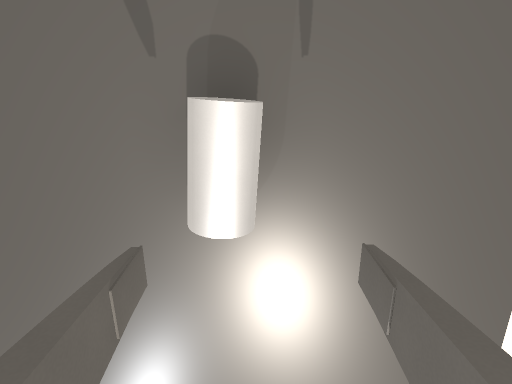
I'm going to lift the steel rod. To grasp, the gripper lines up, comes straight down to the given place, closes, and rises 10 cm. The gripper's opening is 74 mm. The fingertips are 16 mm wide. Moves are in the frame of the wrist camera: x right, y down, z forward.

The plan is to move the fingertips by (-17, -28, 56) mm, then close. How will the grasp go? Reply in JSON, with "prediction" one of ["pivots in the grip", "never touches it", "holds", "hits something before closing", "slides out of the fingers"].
{"prediction": "slides out of the fingers"}

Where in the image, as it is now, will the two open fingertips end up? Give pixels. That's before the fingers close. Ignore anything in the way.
(150, 187) and (293, 186)

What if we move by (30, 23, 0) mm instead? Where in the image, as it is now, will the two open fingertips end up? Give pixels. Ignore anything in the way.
(233, 332) and (447, 329)

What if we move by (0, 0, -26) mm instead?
(110, 288) and (392, 285)
